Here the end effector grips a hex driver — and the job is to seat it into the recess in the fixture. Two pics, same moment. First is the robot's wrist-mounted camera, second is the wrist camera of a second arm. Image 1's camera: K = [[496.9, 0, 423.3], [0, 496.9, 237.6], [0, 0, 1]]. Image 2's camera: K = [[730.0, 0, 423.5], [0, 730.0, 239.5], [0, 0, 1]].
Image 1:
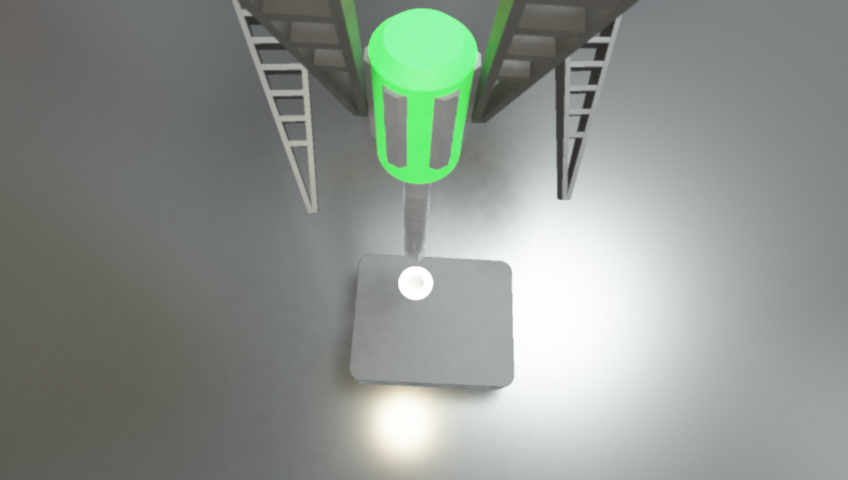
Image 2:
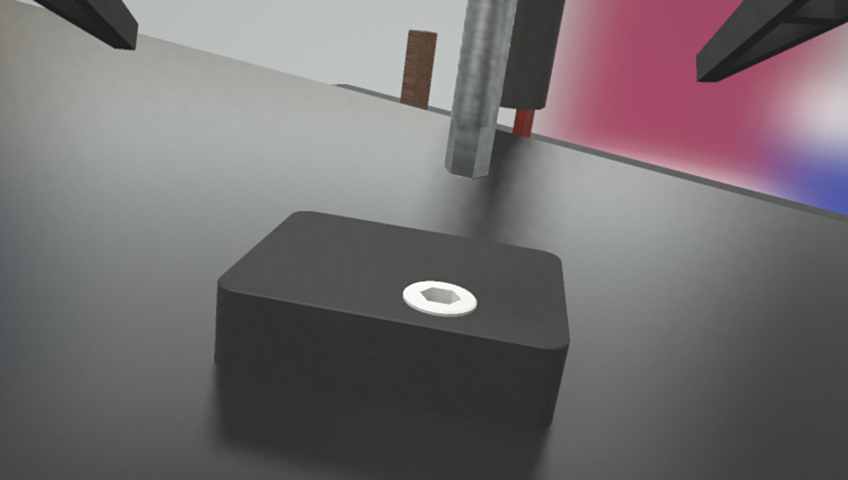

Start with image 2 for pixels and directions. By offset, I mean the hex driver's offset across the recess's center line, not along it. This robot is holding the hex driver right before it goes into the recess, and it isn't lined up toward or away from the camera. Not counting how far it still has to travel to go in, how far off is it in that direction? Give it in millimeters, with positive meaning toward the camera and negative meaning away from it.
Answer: +4.2 mm
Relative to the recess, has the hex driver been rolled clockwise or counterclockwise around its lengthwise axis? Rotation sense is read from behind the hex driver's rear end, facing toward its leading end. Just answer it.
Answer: clockwise
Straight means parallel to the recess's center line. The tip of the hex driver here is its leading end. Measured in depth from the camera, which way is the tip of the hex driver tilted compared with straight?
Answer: Away from the camera
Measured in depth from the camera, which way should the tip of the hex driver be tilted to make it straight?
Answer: Toward the camera
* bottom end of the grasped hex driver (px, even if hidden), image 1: (414, 254)
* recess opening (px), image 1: (415, 282)
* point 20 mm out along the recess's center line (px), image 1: (416, 269)
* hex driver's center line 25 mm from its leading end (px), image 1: (415, 226)
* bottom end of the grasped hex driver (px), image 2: (465, 173)
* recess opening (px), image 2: (440, 295)
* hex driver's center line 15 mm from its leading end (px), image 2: (477, 93)
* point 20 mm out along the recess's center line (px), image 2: (454, 201)
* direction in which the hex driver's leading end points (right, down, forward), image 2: [-0.12, 0.91, 0.40]
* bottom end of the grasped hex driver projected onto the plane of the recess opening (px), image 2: (445, 304)
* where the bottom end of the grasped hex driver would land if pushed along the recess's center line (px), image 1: (412, 273)
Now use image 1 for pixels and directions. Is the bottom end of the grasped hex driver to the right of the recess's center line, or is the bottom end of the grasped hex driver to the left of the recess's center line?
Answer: left
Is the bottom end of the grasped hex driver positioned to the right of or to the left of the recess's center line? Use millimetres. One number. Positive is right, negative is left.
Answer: -1.5
